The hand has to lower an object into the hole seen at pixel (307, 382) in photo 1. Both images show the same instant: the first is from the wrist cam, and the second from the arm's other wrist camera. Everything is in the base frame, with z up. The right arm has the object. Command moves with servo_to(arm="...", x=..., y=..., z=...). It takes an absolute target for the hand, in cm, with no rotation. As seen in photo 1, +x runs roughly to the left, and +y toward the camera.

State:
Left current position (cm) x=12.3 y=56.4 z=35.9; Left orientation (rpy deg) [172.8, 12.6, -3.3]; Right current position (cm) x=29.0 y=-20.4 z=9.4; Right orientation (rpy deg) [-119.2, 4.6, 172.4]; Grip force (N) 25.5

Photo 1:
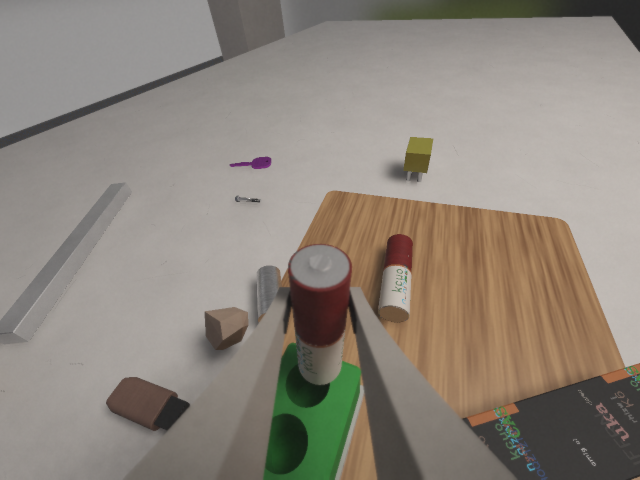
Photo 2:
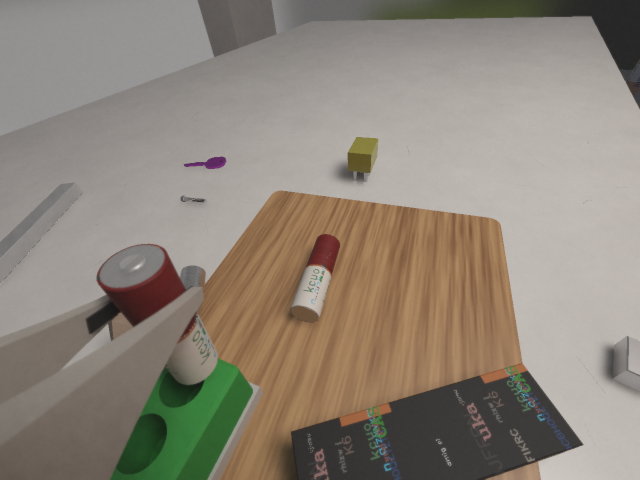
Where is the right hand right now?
x=29.0 y=-20.4 z=9.4

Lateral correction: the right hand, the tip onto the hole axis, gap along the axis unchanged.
servo_to(arm="right", x=29.7, y=-19.8, z=9.4)

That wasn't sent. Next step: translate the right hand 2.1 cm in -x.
servo_to(arm="right", x=26.9, y=-20.4, z=9.4)
